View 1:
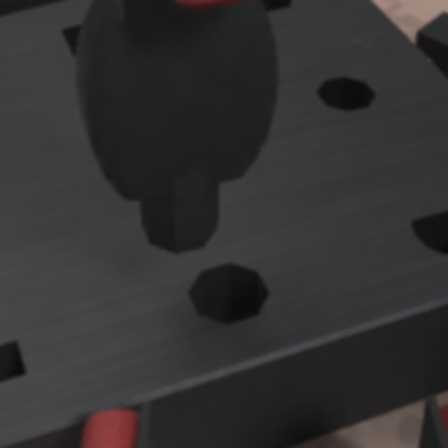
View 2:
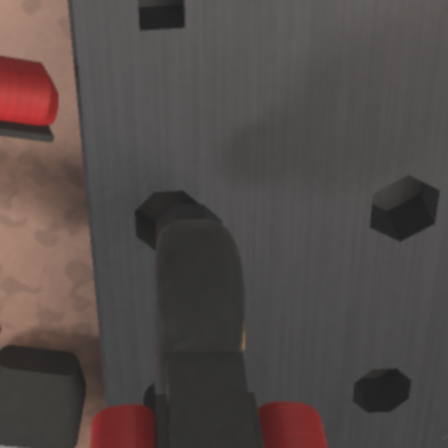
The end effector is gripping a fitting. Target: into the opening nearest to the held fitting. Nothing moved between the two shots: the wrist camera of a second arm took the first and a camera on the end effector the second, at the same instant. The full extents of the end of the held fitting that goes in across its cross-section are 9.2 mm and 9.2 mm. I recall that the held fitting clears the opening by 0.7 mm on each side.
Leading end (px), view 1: (179, 227)
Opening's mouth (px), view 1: (228, 292)
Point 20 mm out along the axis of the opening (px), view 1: (226, 185)
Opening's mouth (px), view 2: (169, 222)
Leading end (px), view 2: (188, 230)
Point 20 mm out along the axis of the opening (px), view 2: (175, 294)
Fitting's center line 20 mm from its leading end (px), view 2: (196, 317)
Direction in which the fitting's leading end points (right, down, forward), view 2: [0.00, -0.64, 0.77]
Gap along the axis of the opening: 12.7 mm
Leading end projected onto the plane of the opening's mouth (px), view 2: (183, 188)
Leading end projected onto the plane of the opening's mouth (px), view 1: (184, 292)
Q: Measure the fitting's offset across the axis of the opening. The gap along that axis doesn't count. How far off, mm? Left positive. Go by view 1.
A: 6.1 mm
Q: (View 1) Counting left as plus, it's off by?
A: 6.1 mm
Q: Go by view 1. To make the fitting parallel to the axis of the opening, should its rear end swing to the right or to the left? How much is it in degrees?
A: 2° left
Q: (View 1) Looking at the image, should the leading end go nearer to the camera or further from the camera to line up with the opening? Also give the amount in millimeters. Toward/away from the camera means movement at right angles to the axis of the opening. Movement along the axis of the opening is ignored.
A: 0.5 mm nearer
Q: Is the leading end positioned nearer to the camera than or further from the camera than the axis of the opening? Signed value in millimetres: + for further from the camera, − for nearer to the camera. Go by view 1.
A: +0.5
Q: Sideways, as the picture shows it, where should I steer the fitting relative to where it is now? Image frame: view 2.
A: Further left
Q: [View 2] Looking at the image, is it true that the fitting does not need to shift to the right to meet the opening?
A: Yes
